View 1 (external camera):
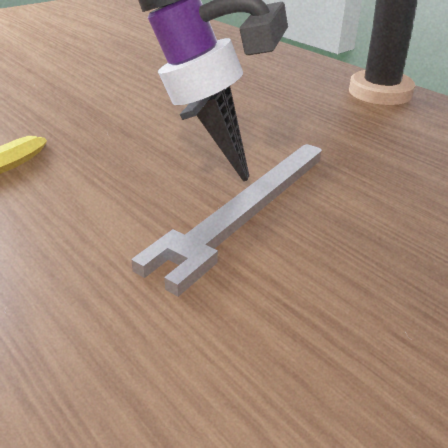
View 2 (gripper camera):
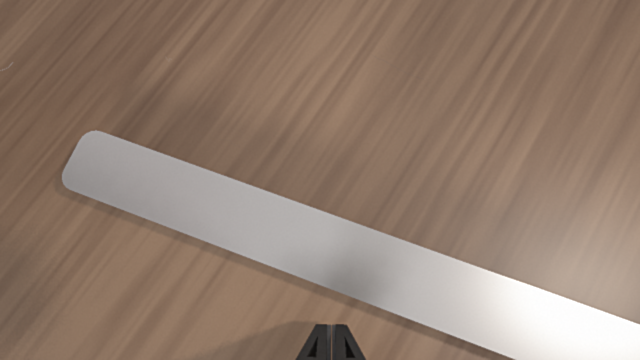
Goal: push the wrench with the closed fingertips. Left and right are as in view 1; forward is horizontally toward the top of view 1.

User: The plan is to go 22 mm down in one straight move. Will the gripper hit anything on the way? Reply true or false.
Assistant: true
